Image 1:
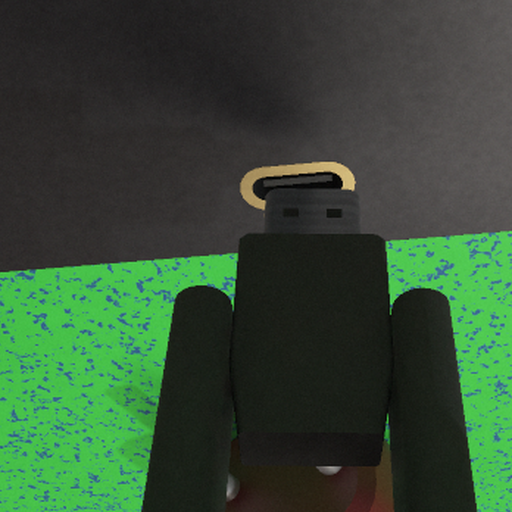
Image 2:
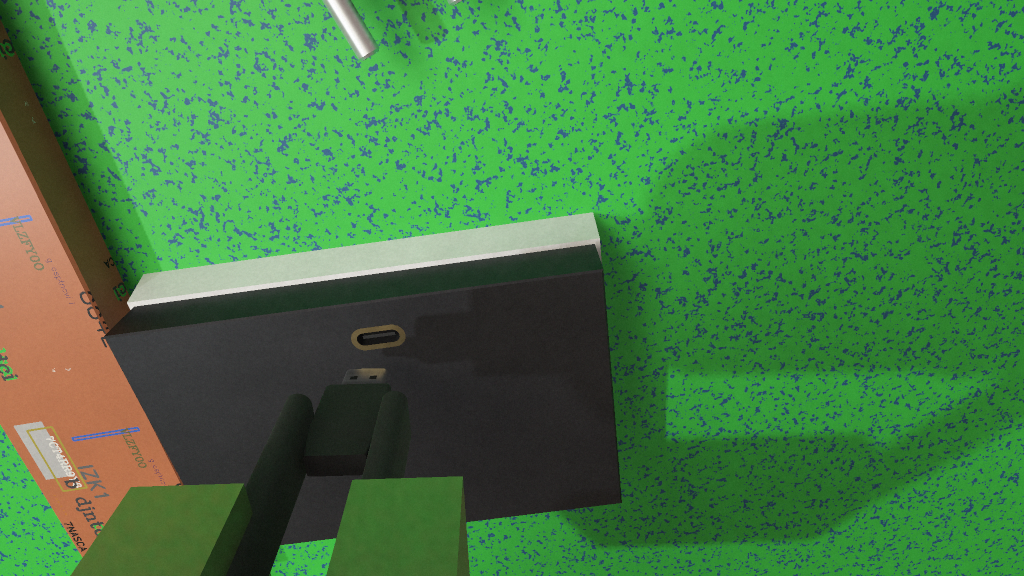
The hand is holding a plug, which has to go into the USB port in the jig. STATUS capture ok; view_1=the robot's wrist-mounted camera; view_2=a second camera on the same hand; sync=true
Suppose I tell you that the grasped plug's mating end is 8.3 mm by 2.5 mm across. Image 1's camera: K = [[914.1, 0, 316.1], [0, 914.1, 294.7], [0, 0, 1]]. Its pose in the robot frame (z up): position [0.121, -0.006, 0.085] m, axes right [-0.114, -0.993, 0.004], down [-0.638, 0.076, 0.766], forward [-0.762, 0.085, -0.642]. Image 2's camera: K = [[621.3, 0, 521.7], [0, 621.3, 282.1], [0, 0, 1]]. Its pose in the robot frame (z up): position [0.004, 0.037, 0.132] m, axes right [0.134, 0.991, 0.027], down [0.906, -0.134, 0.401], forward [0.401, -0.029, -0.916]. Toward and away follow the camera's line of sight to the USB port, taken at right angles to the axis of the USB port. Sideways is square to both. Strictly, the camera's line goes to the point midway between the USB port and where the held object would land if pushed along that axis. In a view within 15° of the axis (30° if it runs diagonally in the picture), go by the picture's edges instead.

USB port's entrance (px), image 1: x=297, y=186
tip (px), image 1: x=312, y=197
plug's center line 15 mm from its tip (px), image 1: x=311, y=328
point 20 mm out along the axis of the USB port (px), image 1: x=292, y=342
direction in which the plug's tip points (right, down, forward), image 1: [0.00, -0.74, 0.67]
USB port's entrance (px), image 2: x=378, y=337
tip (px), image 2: x=367, y=373
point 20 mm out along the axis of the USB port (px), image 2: x=359, y=400
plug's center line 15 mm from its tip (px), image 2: x=351, y=421
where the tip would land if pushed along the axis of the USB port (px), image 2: x=373, y=354
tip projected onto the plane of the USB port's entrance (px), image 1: x=313, y=152
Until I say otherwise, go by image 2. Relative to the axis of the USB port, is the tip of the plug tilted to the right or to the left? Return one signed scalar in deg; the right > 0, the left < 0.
1
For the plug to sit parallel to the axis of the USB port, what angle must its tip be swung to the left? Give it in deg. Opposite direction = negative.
1
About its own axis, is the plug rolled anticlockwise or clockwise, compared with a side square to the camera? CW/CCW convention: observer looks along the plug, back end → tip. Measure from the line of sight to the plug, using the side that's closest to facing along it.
anticlockwise
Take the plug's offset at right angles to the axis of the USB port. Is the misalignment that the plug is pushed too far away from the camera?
Yes
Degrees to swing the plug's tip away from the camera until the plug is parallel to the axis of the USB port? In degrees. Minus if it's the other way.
-2
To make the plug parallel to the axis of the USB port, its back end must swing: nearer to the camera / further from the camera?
further
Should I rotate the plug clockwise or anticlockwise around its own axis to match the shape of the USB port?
anticlockwise
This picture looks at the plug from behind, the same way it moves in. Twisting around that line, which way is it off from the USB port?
Clockwise.
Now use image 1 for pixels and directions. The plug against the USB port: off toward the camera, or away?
toward the camera
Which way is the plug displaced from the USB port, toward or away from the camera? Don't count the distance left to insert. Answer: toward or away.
toward
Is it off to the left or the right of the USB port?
right
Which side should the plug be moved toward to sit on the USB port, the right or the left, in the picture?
left
